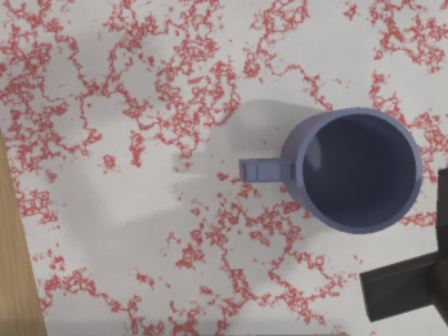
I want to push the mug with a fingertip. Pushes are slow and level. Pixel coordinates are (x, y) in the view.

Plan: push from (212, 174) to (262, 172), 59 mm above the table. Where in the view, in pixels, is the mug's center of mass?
(331, 167)

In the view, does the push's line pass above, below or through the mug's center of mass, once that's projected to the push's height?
Through it

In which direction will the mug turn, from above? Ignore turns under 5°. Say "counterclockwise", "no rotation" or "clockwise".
no rotation
